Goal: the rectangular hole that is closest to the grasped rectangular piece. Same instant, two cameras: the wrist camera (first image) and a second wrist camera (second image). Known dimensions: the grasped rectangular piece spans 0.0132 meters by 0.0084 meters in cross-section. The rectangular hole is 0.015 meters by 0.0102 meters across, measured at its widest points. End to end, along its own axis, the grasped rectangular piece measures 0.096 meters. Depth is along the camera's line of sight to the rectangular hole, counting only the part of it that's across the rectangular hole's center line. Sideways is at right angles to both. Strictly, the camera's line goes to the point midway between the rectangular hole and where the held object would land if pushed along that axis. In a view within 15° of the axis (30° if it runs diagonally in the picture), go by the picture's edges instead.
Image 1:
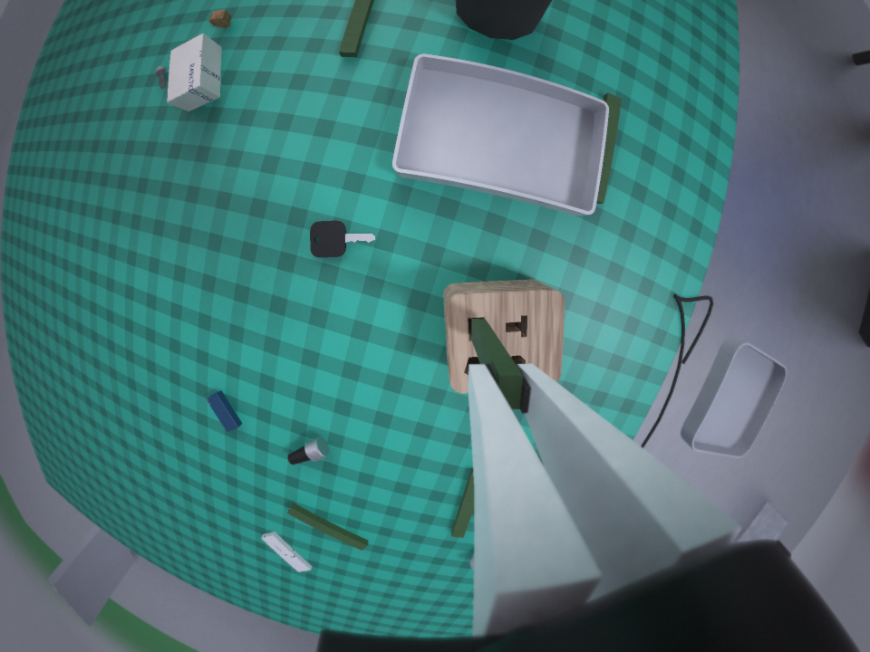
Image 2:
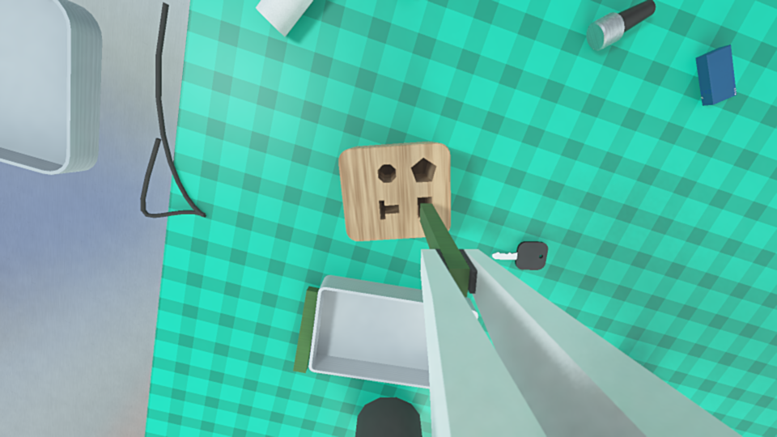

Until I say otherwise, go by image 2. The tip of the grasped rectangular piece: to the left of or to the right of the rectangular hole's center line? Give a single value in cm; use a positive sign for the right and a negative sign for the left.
-0.10

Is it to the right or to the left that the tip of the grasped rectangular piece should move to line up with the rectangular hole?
Right

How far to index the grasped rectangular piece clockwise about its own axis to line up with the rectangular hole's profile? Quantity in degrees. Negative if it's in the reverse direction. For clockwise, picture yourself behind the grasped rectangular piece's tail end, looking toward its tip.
-4

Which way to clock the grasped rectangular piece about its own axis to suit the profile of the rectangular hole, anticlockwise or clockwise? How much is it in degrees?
Anticlockwise, 4 deg

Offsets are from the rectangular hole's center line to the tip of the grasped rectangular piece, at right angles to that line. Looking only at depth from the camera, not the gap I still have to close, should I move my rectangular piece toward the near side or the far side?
Toward the near side.

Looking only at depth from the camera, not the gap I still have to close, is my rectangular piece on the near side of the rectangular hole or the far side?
It's on the far side.
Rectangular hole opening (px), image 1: (476, 329)
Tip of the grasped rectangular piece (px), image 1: (478, 329)
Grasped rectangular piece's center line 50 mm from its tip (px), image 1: (490, 353)
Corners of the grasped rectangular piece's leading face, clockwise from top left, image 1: (471, 318), (485, 319), (484, 339), (471, 339)
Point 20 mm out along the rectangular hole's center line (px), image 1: (481, 338)
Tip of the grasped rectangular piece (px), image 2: (426, 212)
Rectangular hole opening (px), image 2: (425, 207)
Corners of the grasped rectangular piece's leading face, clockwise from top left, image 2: (420, 203), (432, 203), (431, 221), (419, 221)
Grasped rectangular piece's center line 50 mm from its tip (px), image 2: (438, 239)
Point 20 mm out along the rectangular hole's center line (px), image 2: (428, 214)
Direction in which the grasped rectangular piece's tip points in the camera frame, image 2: [-0.02, -0.32, 0.95]
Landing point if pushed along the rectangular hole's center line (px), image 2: (424, 210)
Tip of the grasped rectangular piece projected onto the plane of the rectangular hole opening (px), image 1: (476, 326)
